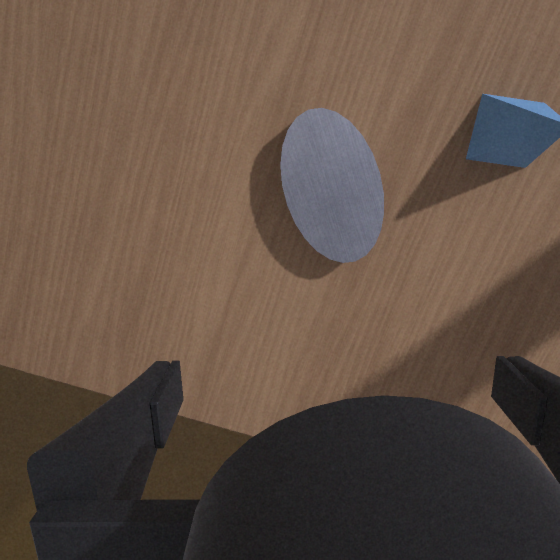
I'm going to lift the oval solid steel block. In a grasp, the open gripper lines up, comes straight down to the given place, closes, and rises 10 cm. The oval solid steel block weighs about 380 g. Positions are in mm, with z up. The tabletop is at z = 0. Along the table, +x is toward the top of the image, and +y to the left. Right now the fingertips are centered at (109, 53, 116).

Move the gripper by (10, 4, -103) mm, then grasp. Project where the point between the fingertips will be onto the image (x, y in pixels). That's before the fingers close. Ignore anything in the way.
(309, 262)

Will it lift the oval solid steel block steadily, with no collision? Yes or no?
No

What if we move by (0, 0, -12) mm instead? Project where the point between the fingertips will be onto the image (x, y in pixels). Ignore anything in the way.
(332, 359)

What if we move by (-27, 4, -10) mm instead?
(319, 432)
